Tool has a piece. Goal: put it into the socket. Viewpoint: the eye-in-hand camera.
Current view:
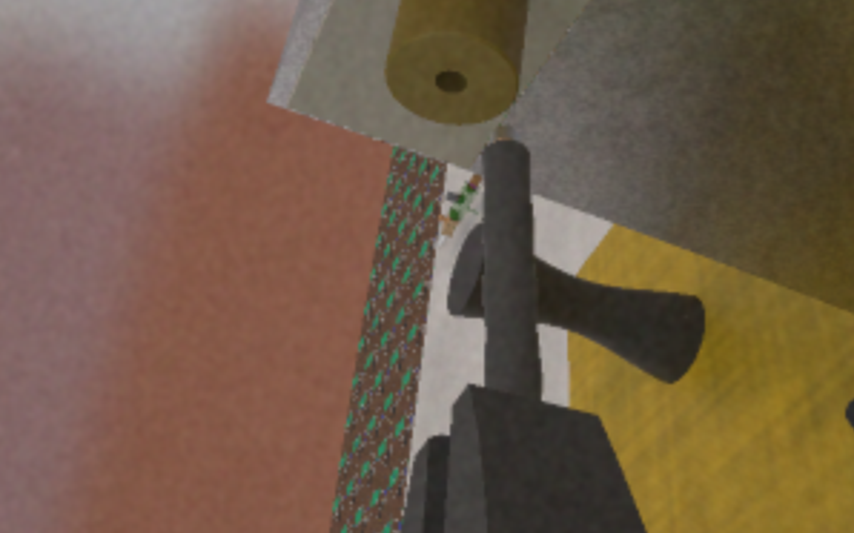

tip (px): (505, 132)
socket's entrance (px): (451, 82)
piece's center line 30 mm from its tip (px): (511, 316)
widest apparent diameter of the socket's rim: 33 px
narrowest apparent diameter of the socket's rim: 22 px
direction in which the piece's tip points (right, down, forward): [-0.02, -0.79, 0.62]
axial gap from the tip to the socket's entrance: 5.5 mm
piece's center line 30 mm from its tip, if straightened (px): (481, 336)
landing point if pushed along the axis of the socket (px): (508, 100)

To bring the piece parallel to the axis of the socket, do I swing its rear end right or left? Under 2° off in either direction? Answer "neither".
left

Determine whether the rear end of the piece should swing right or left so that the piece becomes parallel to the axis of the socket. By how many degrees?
left, 5°

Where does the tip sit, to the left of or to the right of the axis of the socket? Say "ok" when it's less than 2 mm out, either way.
right

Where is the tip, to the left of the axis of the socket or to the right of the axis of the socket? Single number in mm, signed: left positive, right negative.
-7.7

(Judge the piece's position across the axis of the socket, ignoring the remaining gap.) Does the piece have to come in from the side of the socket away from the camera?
Yes

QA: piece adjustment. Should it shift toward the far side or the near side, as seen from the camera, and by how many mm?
Near side, 1.9 mm

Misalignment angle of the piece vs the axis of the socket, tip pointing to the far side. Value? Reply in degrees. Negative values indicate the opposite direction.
8
